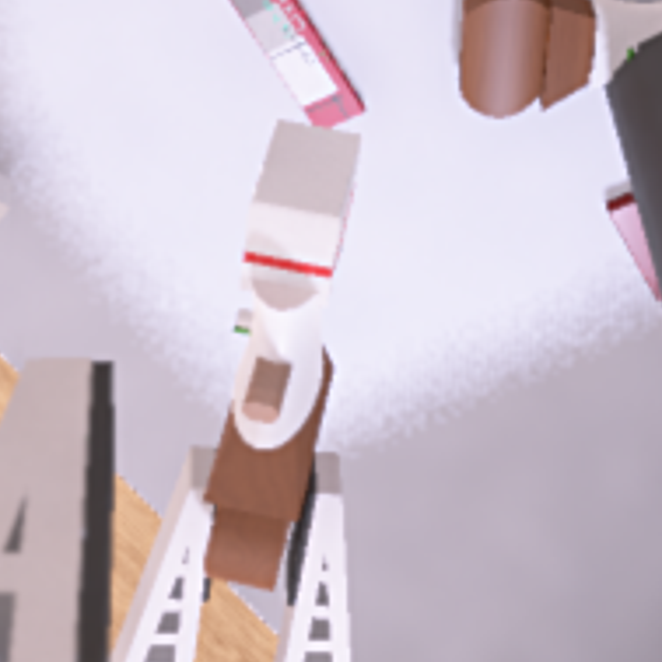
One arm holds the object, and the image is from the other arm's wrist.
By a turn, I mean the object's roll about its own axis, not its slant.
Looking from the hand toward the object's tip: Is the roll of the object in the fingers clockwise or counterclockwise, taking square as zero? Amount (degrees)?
counterclockwise, 13°

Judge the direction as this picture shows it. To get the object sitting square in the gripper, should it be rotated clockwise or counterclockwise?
counterclockwise

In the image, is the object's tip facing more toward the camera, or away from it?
toward

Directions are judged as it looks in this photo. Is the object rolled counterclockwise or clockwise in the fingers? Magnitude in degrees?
clockwise, 13°
